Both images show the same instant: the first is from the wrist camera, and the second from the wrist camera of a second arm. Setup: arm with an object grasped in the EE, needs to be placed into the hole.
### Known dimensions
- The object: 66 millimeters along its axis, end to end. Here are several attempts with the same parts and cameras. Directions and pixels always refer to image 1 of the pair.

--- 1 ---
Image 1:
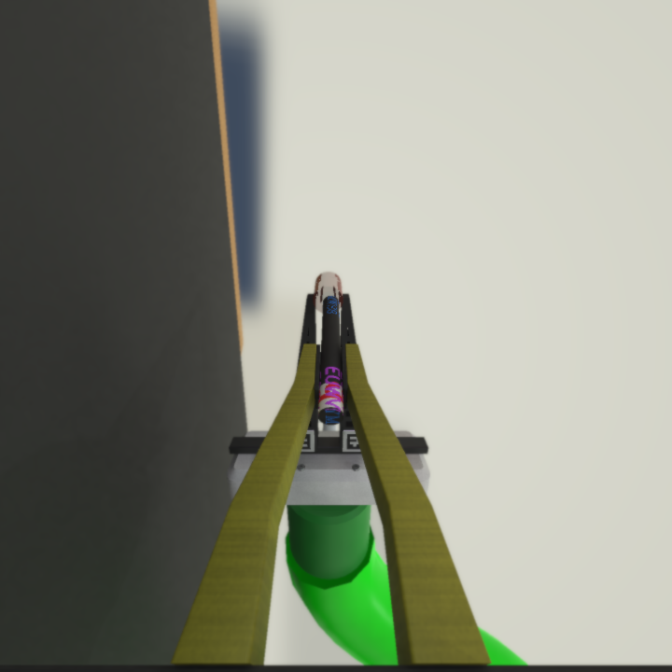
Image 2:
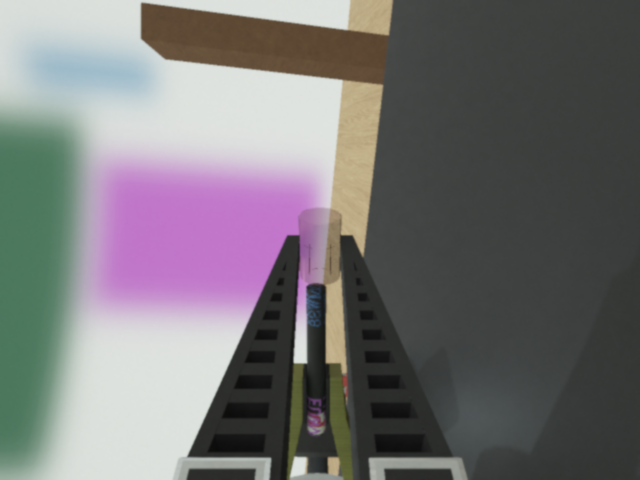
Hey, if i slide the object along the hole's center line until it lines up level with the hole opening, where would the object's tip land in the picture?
(330, 297)

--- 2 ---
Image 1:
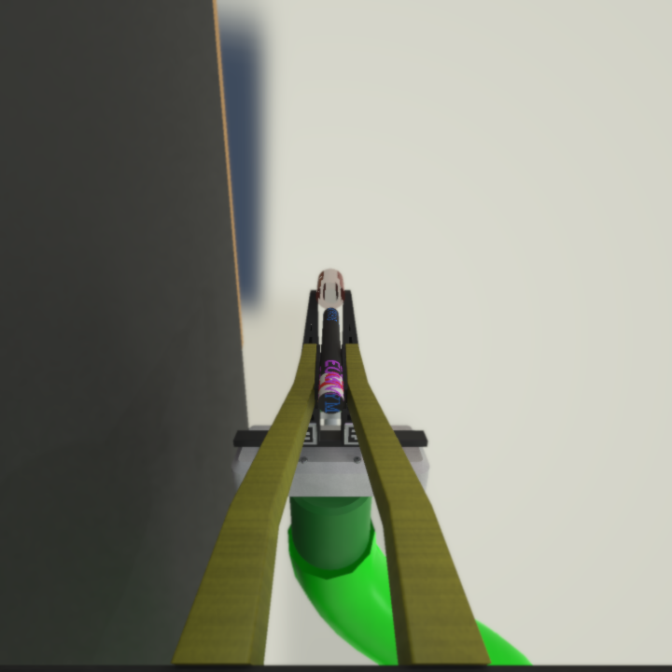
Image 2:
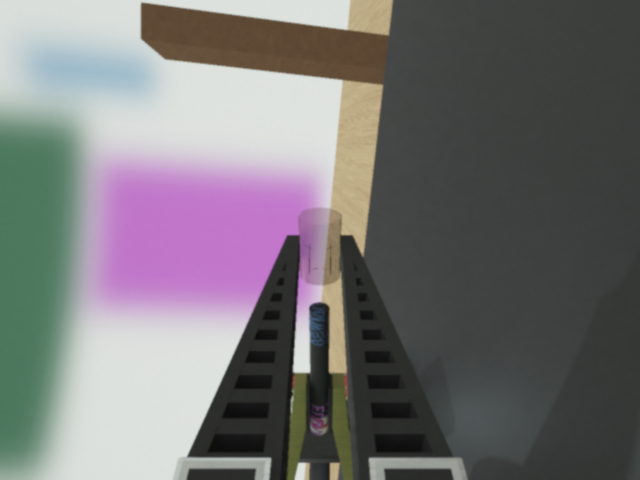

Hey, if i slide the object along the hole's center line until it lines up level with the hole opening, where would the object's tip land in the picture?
(330, 305)

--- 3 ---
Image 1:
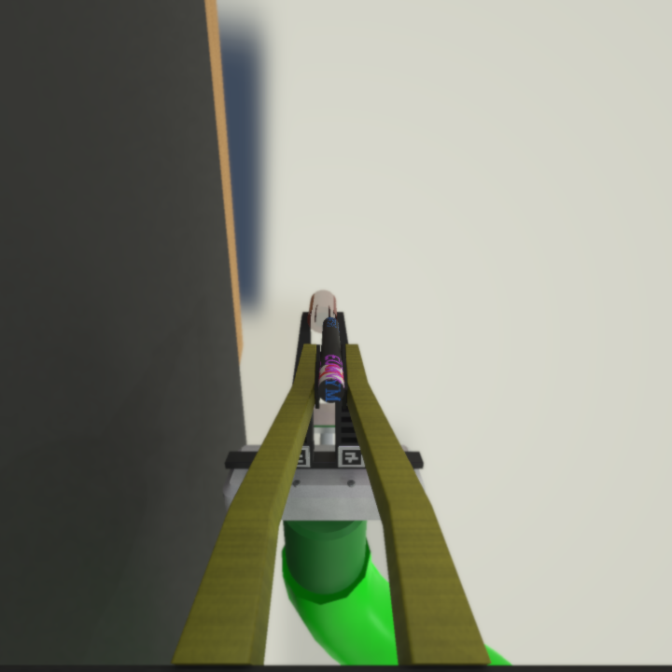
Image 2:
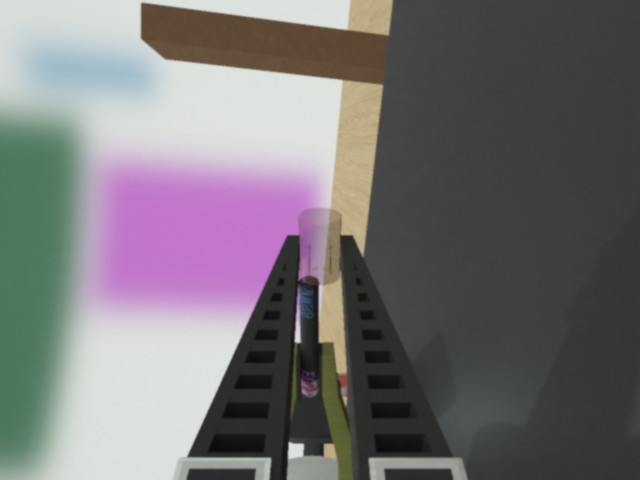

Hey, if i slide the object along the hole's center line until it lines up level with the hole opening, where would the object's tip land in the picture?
(330, 322)

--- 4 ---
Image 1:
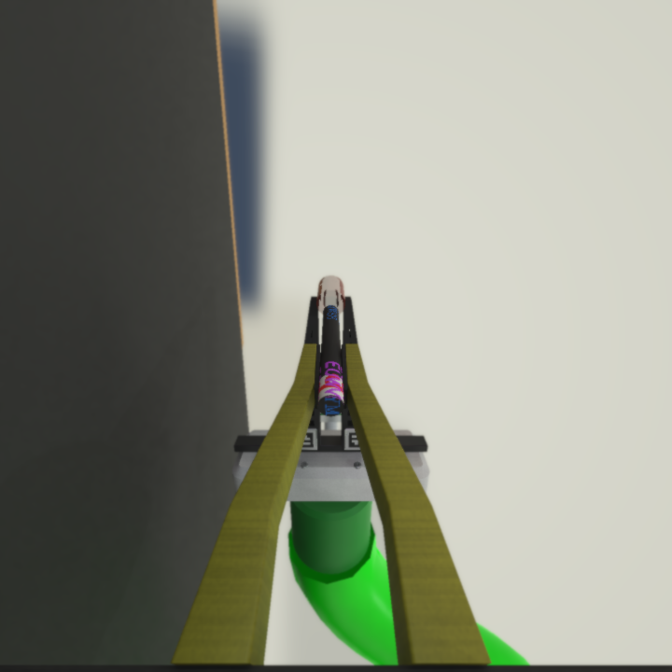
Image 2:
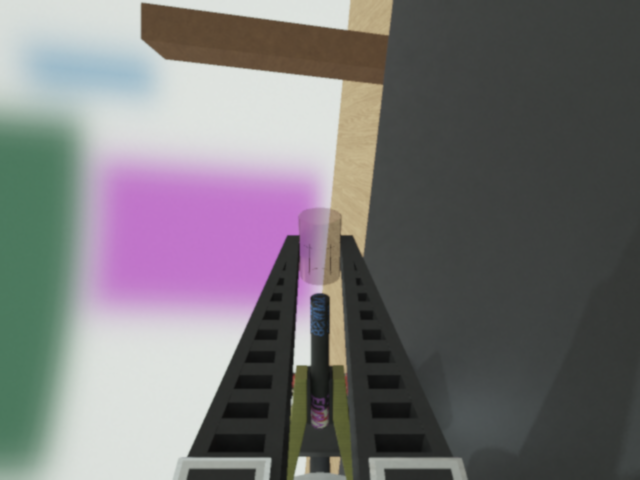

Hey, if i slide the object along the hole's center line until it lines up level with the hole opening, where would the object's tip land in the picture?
(330, 303)

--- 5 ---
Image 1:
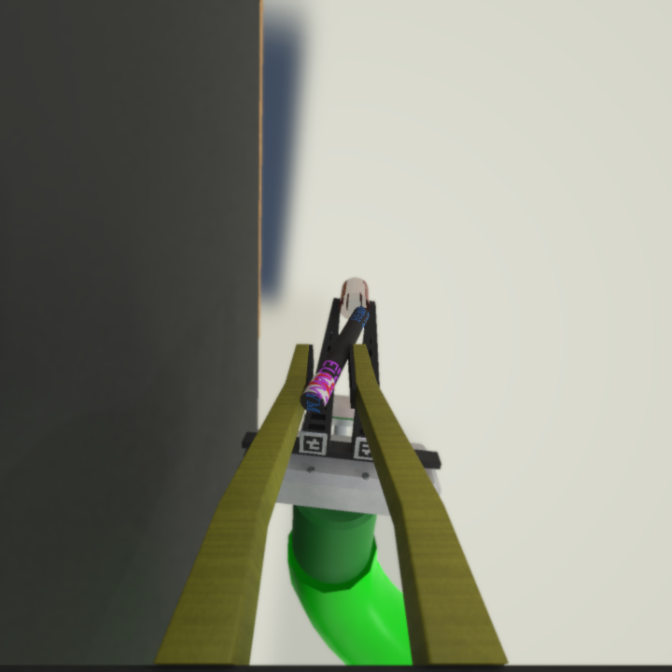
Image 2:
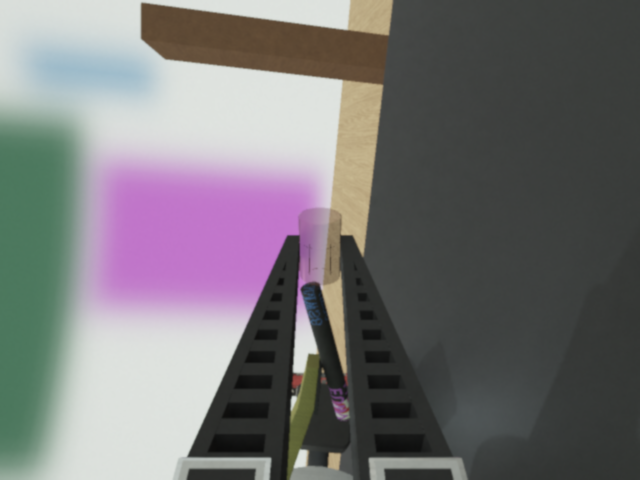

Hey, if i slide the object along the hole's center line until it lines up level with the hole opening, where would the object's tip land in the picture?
(361, 309)

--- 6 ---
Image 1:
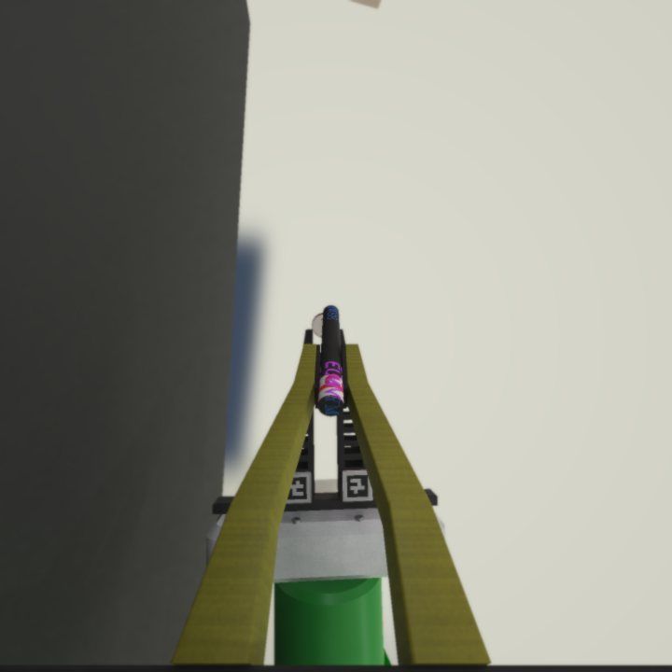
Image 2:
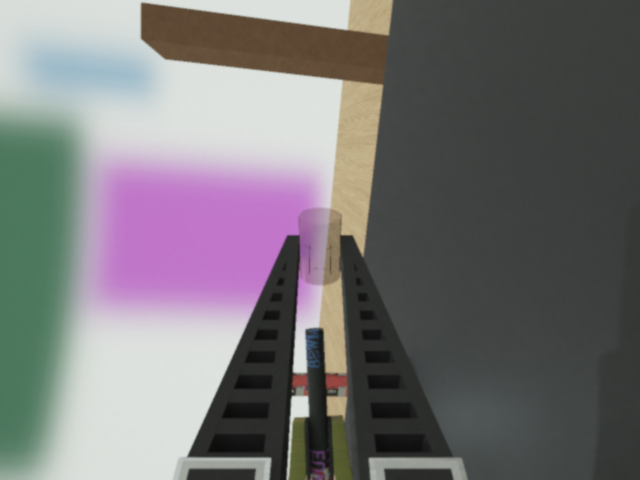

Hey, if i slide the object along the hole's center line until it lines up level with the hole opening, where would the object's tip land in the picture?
(328, 315)
